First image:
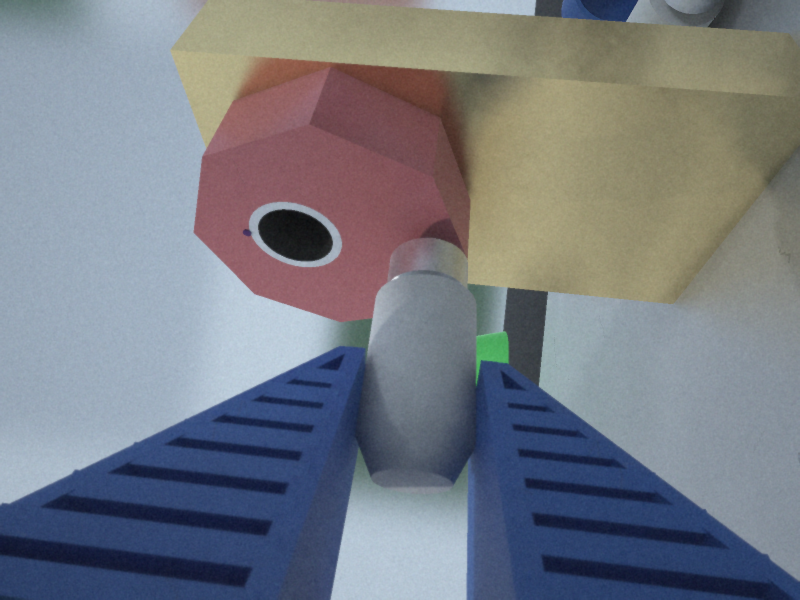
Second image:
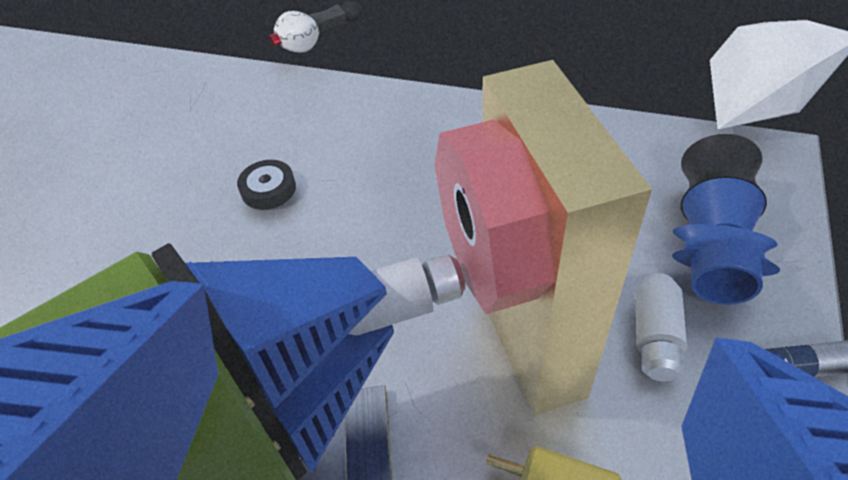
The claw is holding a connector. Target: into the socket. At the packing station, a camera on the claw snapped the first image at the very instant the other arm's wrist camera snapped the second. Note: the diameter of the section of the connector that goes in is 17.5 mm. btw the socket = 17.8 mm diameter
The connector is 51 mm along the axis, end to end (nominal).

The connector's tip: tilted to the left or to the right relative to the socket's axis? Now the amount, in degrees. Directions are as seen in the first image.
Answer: left, 1.5°
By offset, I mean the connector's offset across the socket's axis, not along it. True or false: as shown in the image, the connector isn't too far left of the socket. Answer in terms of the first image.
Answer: True
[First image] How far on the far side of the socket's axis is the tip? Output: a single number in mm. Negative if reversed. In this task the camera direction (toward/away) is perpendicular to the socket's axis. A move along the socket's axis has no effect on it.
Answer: -6.9
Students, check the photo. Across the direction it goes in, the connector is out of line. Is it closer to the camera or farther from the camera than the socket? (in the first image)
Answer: Closer
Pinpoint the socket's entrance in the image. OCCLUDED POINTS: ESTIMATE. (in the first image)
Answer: [295, 236]
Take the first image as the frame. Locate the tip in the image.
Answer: [429, 255]
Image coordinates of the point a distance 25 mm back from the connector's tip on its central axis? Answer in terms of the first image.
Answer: [422, 351]
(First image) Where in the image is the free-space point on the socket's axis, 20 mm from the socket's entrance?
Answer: [272, 305]
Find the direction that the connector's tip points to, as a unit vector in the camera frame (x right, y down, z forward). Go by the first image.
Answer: [0.09, -0.81, 0.58]
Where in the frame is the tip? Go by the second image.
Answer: [460, 273]
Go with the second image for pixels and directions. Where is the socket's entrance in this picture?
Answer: [464, 214]
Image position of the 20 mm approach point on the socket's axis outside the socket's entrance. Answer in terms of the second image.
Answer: [408, 230]
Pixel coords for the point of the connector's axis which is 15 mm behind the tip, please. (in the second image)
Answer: [422, 285]
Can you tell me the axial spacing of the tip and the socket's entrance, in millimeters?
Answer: 2.4 mm
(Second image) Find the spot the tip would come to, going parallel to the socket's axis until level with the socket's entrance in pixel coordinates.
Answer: [466, 272]
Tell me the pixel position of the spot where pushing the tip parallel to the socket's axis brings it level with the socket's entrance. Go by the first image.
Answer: [430, 248]
